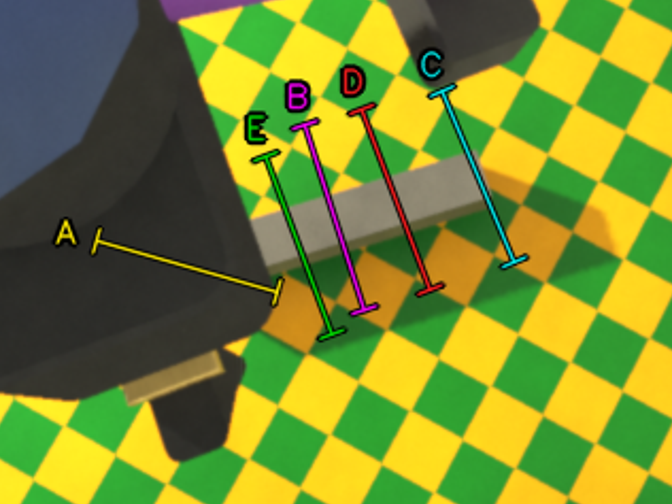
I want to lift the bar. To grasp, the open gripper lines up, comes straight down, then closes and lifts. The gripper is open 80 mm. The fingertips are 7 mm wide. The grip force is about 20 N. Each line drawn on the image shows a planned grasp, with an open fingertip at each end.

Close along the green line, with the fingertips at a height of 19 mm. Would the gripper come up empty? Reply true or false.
false
